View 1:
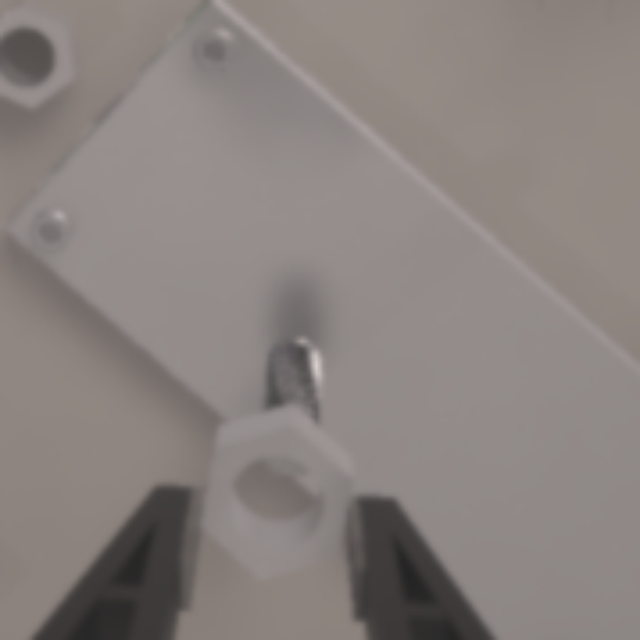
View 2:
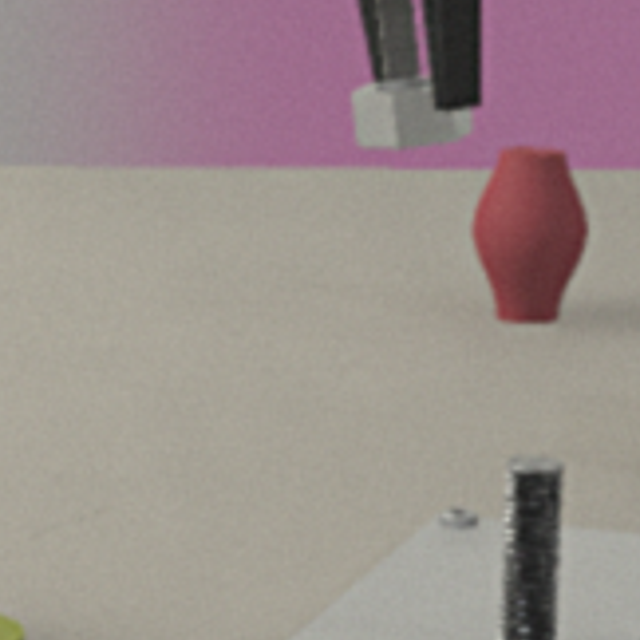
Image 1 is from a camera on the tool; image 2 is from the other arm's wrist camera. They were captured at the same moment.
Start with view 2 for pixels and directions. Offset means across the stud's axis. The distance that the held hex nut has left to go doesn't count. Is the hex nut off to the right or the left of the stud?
It's off to the left.
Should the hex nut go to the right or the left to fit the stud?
It should go to the right.
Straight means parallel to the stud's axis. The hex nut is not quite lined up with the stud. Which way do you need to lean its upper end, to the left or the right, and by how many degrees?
To the right, 7.6°
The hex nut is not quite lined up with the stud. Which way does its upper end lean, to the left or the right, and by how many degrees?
To the left, 7.6°
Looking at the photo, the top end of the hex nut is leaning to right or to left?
left
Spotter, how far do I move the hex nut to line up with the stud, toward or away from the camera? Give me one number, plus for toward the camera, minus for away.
-8.1 mm
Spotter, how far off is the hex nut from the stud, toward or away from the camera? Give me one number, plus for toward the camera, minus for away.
+8.1 mm
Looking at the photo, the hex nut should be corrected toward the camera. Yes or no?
No
